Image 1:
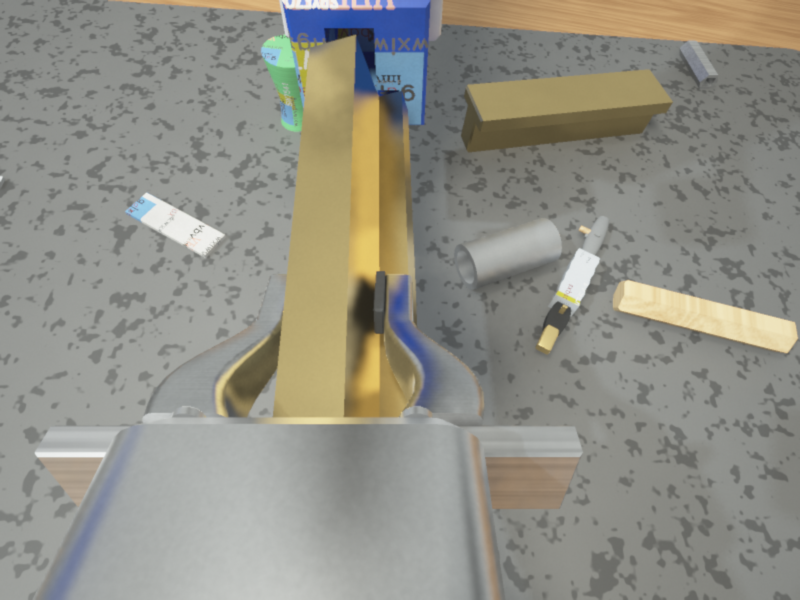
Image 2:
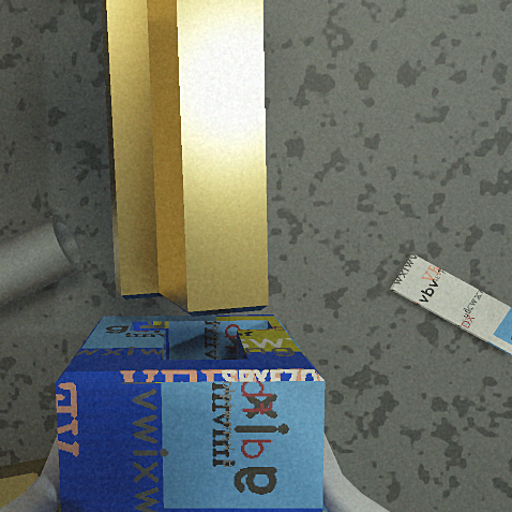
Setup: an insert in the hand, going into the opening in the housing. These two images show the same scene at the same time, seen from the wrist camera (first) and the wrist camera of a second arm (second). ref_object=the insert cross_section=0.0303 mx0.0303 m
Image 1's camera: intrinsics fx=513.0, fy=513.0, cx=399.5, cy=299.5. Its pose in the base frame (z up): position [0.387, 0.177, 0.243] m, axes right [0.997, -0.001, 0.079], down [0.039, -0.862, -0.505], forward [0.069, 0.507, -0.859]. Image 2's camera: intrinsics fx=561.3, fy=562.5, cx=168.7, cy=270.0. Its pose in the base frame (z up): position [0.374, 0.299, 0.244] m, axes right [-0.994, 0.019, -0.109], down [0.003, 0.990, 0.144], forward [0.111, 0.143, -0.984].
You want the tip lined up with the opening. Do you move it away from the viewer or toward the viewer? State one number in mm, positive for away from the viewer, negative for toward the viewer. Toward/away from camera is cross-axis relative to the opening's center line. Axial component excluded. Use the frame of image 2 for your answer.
+3

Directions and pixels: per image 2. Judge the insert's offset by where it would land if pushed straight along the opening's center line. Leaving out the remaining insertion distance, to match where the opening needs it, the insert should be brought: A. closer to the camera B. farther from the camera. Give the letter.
B
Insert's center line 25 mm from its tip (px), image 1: x=348, y=137
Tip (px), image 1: x=350, y=81
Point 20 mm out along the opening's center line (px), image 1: x=350, y=113
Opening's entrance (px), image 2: x=201, y=337
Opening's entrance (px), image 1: x=352, y=72
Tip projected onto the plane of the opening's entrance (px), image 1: x=351, y=64
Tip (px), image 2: x=203, y=300
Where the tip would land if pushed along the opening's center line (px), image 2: x=203, y=341

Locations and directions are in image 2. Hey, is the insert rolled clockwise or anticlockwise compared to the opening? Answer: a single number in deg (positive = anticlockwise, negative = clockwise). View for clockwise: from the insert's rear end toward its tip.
+15

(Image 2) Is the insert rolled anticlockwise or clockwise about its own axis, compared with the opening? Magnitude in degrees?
15° anticlockwise
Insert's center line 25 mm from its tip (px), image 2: x=198, y=171
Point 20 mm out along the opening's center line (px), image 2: x=200, y=239

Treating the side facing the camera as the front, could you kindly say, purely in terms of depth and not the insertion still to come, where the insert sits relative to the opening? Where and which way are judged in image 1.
In front of it
